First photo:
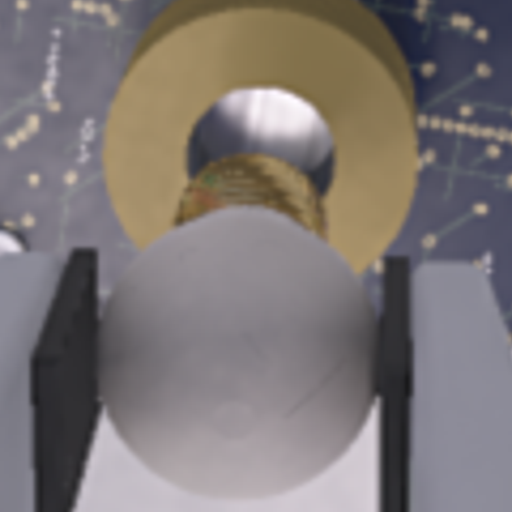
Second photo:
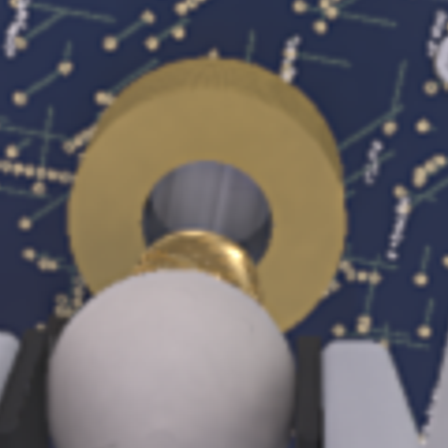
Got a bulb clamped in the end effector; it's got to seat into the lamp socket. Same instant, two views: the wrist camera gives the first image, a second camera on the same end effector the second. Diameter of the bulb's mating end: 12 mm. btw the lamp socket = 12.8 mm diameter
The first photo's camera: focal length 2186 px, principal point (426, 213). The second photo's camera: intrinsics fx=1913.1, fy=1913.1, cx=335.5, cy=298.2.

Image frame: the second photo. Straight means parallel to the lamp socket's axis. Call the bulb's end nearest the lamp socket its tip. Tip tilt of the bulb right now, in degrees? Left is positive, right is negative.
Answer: -2°
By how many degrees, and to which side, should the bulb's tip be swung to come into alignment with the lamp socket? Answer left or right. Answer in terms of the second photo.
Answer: 2 degrees, left
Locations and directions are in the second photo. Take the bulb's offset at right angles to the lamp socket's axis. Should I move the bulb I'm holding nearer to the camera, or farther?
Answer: I should move it nearer.
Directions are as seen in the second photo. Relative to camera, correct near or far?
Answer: Near
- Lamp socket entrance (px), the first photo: (260, 160)
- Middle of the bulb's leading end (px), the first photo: (251, 222)
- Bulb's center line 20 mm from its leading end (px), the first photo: (242, 328)
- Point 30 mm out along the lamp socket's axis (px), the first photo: (238, 296)
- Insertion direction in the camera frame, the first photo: [-0.02, -0.35, 0.94]
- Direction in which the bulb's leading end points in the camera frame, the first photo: [-0.04, -0.36, 0.93]
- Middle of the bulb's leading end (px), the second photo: (196, 291)
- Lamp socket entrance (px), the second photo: (207, 224)
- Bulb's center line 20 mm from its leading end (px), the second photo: (177, 375)
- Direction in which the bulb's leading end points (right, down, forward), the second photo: [0.01, -0.33, 0.94]
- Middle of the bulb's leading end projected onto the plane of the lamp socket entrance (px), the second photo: (205, 232)
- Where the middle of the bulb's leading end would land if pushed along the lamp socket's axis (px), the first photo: (262, 152)
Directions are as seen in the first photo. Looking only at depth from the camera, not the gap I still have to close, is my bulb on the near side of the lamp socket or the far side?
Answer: It's on the near side.
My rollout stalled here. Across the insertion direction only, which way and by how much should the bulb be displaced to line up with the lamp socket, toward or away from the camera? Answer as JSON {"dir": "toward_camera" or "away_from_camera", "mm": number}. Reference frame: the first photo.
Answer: {"dir": "away_from_camera", "mm": 1}
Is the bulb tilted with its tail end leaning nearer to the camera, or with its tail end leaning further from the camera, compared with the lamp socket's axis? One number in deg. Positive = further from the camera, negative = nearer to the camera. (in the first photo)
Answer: 1
